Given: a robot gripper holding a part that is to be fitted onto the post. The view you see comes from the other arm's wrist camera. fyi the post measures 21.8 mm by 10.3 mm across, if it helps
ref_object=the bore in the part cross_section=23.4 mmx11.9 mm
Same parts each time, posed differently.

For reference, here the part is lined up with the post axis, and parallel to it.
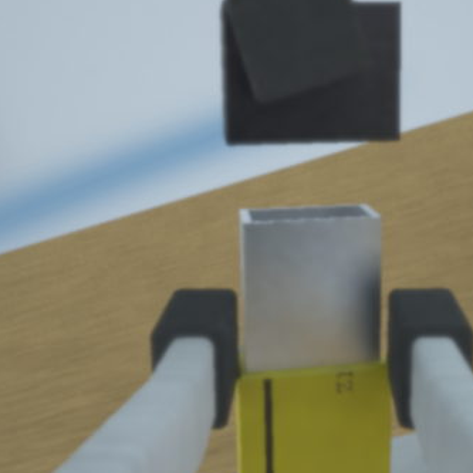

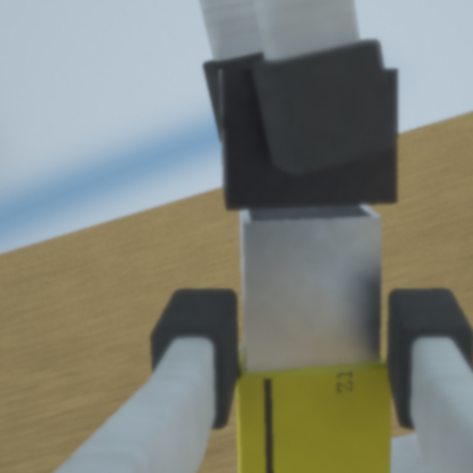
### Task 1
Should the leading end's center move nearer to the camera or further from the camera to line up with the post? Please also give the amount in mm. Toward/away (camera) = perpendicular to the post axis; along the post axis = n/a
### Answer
0 mm
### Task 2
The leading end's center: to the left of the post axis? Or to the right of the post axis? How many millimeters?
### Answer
0 mm
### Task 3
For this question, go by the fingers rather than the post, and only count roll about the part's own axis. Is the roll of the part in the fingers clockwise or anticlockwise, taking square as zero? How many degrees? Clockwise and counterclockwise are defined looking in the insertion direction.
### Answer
clockwise, 14°
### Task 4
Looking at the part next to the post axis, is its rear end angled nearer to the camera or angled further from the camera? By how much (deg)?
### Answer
0°
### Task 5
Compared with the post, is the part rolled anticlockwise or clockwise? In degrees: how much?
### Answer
0°
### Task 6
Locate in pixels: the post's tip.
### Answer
(308, 213)
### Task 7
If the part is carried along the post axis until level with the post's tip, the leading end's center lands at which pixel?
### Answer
(306, 213)

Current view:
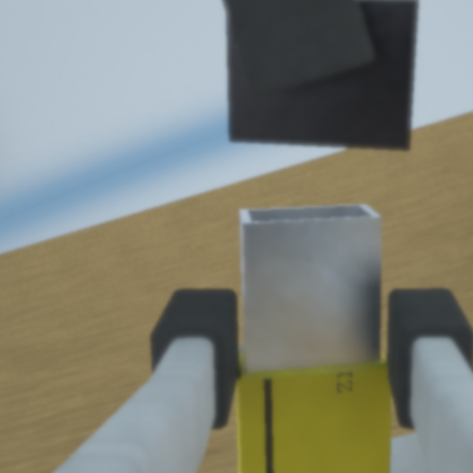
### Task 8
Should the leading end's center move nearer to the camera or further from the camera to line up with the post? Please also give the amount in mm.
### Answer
further, 4 mm
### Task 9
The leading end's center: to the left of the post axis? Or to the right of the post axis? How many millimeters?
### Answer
right, 3 mm
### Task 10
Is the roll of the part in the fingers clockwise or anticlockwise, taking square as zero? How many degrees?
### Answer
clockwise, 6°
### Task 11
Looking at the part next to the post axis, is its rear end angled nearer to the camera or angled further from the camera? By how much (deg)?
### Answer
nearer, 9°
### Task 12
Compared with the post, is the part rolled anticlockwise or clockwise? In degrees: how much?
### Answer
clockwise, 17°
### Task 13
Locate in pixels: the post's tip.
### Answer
(308, 213)
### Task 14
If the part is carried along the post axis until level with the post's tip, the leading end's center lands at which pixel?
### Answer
(324, 217)

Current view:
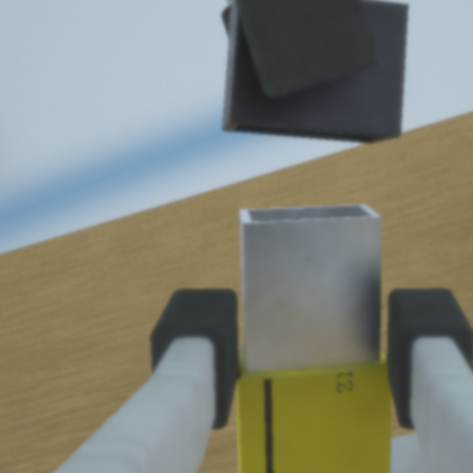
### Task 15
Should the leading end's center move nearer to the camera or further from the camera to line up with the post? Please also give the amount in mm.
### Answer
0 mm
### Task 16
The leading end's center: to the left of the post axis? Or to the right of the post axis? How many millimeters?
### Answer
0 mm
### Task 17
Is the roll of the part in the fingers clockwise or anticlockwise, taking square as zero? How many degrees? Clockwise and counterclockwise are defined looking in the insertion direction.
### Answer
clockwise, 1°
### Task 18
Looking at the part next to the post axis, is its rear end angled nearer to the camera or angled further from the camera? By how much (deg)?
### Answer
further, 11°
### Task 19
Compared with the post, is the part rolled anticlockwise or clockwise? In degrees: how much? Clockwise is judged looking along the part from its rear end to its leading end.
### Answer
anticlockwise, 2°
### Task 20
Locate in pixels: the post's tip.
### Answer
(308, 213)
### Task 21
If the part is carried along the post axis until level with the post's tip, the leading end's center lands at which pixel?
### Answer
(308, 213)

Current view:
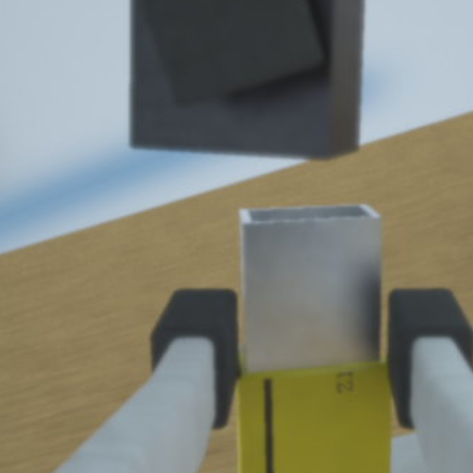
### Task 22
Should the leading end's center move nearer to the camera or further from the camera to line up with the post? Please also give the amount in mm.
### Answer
further, 18 mm
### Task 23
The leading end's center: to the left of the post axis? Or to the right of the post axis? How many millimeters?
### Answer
left, 9 mm
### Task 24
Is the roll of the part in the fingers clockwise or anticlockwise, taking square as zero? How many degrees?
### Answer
clockwise, 27°
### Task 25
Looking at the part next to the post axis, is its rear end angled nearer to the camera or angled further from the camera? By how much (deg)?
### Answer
further, 2°
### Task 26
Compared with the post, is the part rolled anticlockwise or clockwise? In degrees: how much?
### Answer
clockwise, 27°
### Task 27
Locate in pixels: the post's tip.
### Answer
(308, 213)
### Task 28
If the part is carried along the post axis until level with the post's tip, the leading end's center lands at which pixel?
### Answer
(250, 243)

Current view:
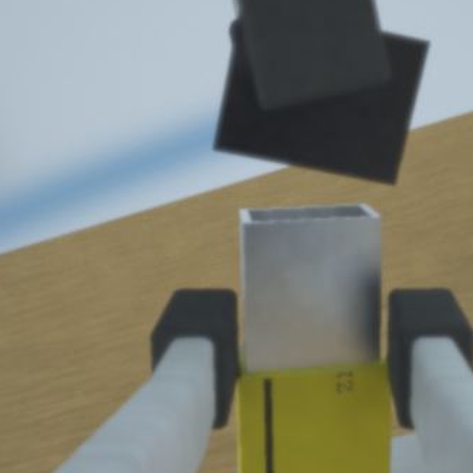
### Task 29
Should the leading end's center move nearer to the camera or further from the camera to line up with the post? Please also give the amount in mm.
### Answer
further, 6 mm
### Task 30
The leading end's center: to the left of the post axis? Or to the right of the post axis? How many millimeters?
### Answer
left, 1 mm
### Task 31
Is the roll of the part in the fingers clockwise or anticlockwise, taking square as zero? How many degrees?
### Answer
clockwise, 3°
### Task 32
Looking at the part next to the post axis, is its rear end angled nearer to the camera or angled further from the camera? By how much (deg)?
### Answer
nearer, 3°
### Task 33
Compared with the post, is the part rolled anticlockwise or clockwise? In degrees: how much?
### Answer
clockwise, 4°
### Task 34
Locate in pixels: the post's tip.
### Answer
(308, 213)
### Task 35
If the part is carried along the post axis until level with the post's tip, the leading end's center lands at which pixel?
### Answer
(302, 221)

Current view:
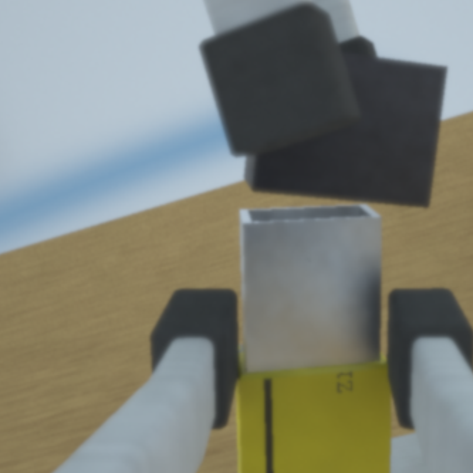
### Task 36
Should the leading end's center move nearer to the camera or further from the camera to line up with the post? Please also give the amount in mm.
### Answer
further, 5 mm
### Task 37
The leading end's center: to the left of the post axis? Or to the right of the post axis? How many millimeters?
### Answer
right, 4 mm
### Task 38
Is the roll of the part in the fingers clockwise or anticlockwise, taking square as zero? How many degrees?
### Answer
anticlockwise, 26°
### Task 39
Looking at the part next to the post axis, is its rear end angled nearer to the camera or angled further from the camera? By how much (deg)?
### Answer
further, 4°
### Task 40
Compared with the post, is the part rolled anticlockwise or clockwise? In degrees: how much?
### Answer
anticlockwise, 1°
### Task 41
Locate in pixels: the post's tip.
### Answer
(308, 213)
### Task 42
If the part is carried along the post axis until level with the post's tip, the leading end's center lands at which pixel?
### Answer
(332, 219)

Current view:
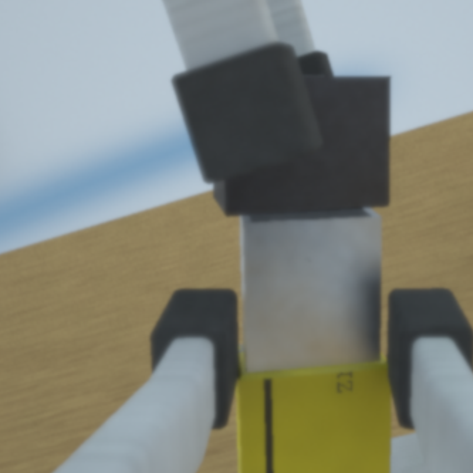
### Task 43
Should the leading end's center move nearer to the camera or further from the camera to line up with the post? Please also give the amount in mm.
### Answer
nearer, 2 mm
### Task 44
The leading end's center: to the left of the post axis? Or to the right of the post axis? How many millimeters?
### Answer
left, 2 mm
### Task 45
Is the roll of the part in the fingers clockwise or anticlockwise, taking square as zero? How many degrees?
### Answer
anticlockwise, 25°
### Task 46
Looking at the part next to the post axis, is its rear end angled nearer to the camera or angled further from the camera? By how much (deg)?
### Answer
0°
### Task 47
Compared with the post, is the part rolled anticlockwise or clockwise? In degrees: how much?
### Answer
anticlockwise, 6°
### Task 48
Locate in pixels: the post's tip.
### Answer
(308, 213)
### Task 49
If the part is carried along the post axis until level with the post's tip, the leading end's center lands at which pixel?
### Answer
(298, 210)
